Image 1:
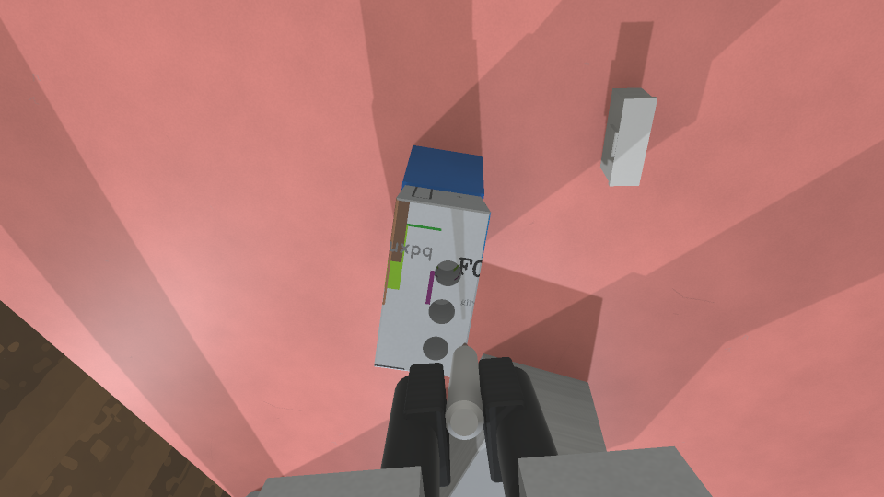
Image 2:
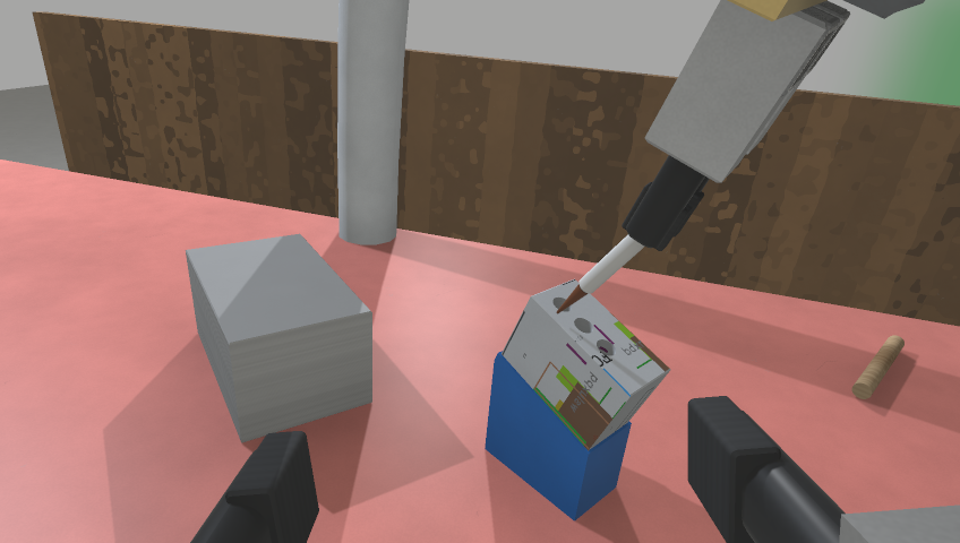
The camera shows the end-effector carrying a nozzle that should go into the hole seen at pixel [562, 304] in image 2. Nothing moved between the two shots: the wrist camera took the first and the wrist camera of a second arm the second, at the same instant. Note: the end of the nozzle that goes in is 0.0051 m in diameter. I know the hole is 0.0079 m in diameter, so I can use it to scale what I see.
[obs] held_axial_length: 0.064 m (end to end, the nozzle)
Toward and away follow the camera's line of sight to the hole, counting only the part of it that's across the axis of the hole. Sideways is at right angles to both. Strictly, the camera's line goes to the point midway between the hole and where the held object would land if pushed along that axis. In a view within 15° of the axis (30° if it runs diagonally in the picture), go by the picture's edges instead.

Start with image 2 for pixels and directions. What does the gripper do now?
Tilt the nozzle's rear end 14 deg to the left, pivoting on its tip. Shift the nozzle 9.2 mm away from the viewer. Then guide it straight in.

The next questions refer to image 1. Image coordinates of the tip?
[465, 344]

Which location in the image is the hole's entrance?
[435, 348]

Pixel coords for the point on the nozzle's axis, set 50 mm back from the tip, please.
[464, 396]

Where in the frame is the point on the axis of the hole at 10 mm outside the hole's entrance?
[435, 363]

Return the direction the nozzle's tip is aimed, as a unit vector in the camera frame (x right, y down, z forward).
[0.05, 0.00, 1.00]

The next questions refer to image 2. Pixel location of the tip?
[557, 312]

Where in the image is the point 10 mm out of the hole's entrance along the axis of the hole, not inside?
[572, 286]

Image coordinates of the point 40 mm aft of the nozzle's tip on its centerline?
[627, 248]

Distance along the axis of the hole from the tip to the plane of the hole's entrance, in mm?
2.4 mm

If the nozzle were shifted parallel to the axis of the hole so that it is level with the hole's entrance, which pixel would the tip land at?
[554, 316]

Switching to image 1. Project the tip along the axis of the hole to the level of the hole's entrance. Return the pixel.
[464, 341]
